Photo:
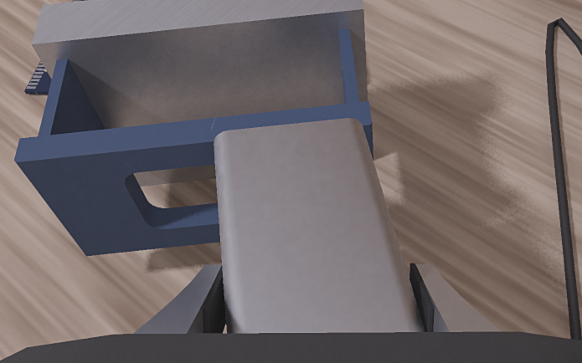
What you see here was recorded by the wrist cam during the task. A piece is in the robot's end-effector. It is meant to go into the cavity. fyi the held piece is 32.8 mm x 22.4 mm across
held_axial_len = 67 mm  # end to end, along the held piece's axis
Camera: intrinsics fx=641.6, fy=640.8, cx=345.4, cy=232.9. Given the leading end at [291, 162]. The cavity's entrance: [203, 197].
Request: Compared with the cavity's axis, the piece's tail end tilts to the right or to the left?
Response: Right
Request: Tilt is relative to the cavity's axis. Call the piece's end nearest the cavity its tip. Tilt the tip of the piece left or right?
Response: Right
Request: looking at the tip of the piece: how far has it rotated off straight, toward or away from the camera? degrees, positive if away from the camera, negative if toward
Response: +7.1°
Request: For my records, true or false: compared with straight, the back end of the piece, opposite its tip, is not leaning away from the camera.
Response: True
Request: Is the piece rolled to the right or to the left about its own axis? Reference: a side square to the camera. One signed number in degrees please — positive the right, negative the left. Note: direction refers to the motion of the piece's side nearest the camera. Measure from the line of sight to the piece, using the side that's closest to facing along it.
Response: 4.9
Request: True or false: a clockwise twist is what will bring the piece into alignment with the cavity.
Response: False
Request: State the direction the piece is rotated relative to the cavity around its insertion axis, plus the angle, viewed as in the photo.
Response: clockwise, 5.3°
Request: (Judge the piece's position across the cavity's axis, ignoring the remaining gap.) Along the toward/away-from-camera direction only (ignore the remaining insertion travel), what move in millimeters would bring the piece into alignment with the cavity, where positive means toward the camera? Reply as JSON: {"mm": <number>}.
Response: {"mm": -21}
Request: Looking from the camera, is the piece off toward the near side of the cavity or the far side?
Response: Near side
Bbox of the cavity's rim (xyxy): [118, 159, 277, 230]
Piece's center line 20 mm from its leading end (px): [302, 226]
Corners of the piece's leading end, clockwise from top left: [211, 131], [363, 116], [360, 188], [224, 204]
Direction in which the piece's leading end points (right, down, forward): [-0.18, -0.75, 0.64]
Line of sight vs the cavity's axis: 52.5 deg
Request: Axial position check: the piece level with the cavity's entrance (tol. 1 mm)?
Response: No
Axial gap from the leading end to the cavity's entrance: 6 mm
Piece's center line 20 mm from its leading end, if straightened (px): [294, 234]
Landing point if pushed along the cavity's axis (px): [290, 142]
